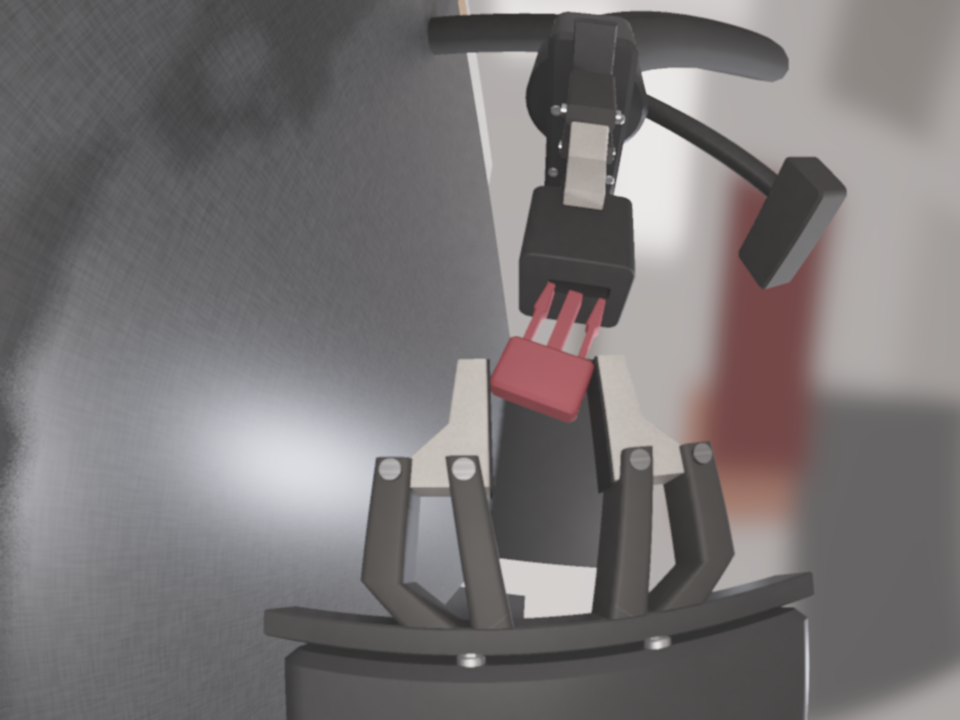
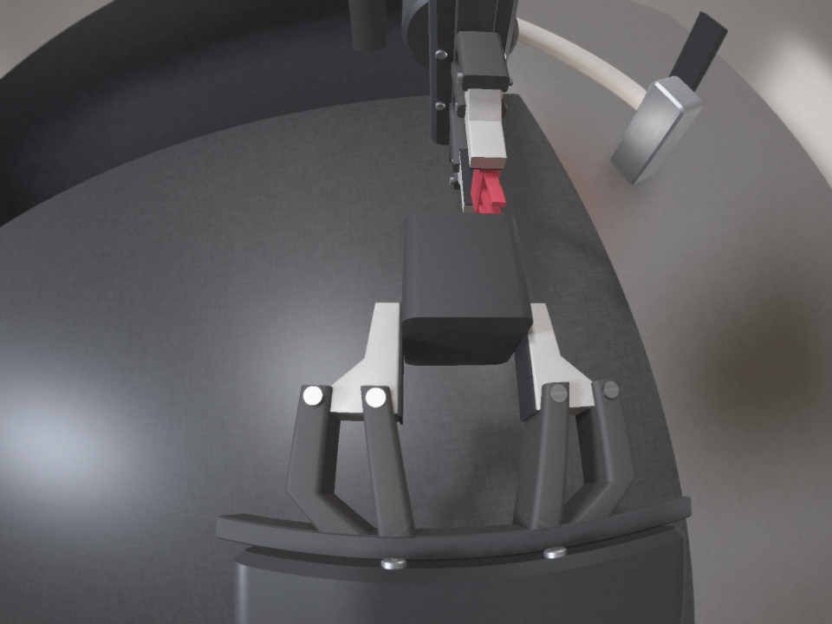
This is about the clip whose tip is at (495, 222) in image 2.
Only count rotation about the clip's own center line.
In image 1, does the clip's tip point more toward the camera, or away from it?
Away

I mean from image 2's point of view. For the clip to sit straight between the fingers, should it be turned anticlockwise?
Yes
